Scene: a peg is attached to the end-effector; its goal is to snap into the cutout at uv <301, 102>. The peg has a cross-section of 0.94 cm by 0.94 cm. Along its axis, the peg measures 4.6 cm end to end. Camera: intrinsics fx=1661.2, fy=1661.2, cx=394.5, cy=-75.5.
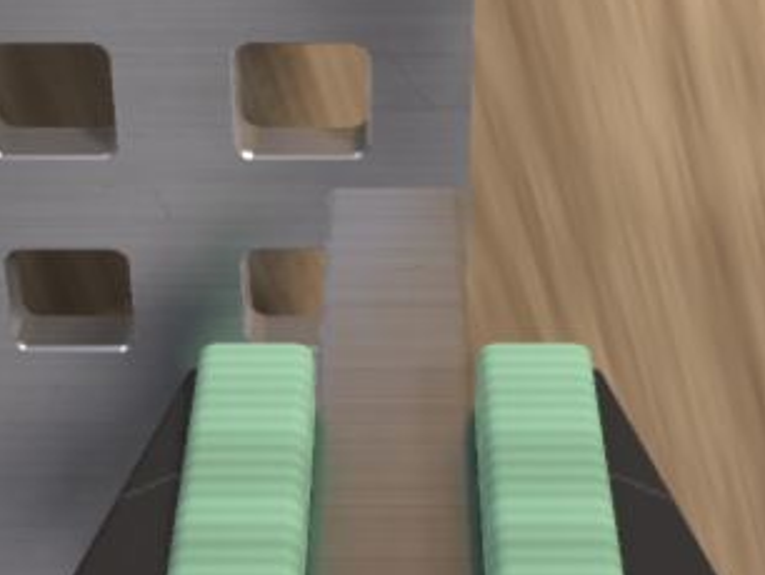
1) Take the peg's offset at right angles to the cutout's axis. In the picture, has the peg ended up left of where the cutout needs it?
No
